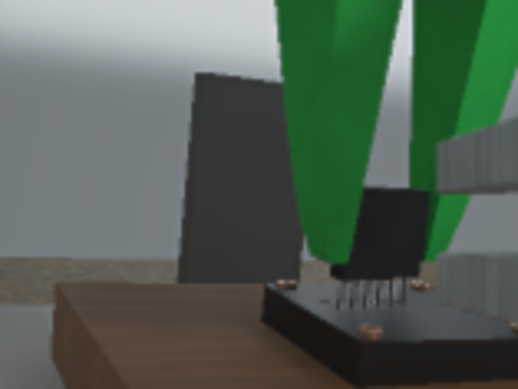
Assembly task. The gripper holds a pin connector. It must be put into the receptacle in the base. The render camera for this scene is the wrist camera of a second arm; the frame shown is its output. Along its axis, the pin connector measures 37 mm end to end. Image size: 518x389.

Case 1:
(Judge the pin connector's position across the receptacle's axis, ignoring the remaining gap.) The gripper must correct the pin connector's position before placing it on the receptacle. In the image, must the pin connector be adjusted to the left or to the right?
To the left
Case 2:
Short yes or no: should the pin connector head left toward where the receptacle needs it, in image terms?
Yes
